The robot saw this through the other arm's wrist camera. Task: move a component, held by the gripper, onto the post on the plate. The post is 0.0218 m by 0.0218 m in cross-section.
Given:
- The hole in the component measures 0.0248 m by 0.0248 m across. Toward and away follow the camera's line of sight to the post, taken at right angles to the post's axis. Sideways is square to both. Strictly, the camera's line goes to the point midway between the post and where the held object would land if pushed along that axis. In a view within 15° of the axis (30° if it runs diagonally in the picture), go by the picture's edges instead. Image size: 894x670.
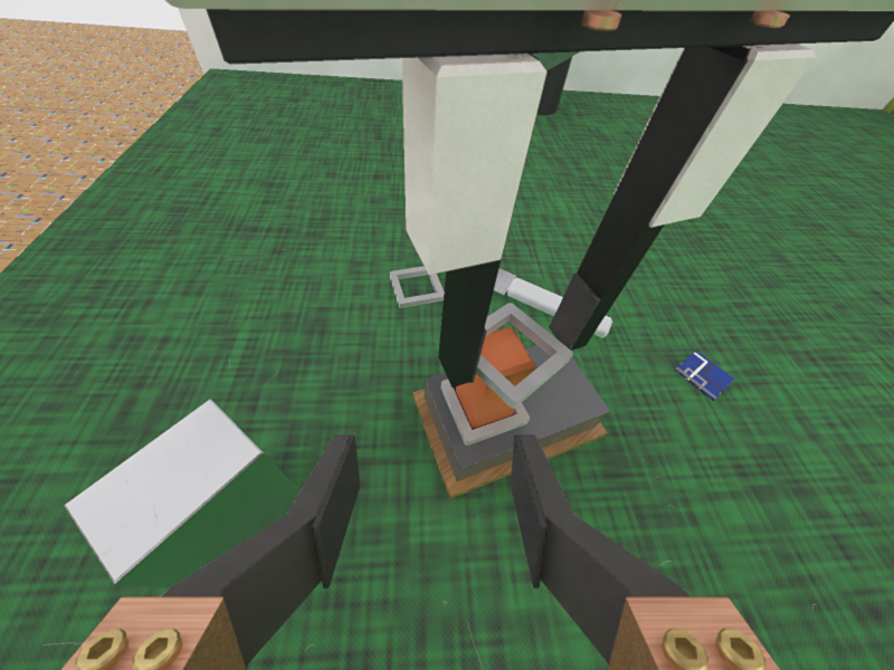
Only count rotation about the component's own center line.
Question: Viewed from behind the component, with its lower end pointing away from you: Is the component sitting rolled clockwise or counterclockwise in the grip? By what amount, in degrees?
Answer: counterclockwise, 20°
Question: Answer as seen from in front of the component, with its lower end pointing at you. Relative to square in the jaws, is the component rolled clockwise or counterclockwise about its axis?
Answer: clockwise
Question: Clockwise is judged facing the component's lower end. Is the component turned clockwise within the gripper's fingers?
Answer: yes
